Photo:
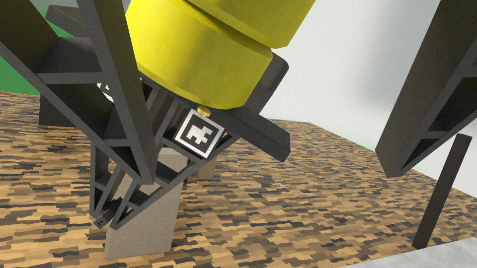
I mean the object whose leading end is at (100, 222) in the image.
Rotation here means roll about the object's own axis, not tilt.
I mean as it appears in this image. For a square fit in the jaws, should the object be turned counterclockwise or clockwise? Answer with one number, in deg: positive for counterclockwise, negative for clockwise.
18
